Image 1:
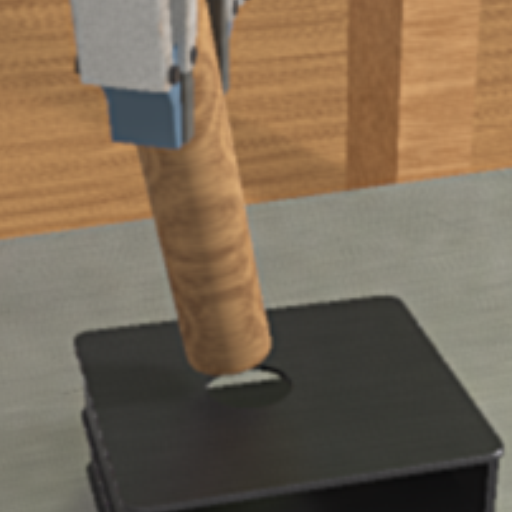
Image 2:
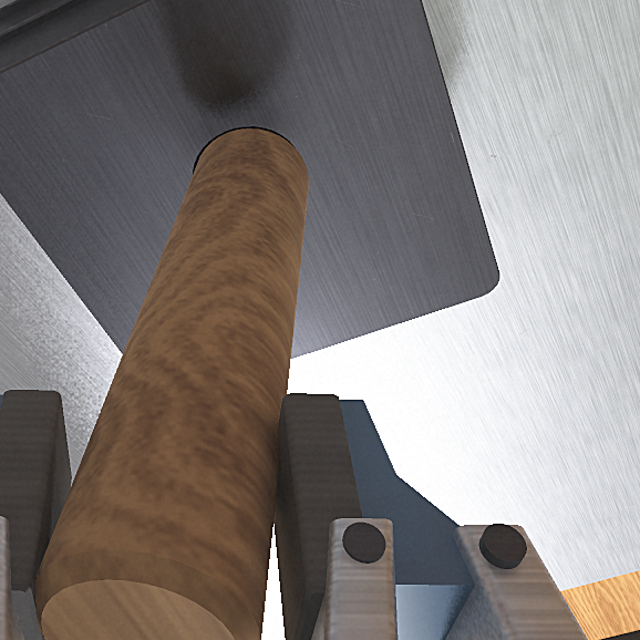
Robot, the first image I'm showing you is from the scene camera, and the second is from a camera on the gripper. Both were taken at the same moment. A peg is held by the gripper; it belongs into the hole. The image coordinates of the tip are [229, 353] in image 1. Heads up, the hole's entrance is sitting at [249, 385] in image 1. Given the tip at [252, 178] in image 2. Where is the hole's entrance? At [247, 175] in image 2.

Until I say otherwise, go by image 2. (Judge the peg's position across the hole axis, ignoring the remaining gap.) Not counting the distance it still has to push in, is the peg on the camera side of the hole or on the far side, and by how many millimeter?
On the camera side, 5.7 mm.
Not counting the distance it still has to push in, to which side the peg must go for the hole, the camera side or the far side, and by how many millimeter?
To the far side, 5.7 mm.
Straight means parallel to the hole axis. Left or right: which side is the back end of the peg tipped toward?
Left
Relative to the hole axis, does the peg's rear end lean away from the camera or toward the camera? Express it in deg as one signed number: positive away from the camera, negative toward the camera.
-7
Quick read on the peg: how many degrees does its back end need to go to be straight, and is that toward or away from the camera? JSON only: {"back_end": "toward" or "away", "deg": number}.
{"back_end": "away", "deg": 7}
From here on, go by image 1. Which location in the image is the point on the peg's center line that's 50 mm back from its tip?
[199, 211]
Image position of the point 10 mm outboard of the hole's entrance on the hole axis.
[248, 356]
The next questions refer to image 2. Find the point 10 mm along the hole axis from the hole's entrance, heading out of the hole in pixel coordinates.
[250, 199]
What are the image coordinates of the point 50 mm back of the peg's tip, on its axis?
[221, 307]
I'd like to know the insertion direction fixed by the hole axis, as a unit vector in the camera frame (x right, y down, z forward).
[-0.01, -0.64, 0.77]
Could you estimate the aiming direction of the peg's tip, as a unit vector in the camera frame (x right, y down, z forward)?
[0.17, -0.55, 0.82]
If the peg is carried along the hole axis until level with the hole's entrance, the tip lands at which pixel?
[249, 154]
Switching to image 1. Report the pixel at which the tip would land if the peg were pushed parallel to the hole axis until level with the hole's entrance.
[230, 383]
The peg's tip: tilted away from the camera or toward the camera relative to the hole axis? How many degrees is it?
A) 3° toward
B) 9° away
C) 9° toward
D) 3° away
B
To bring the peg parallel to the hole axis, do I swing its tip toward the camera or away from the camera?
Toward
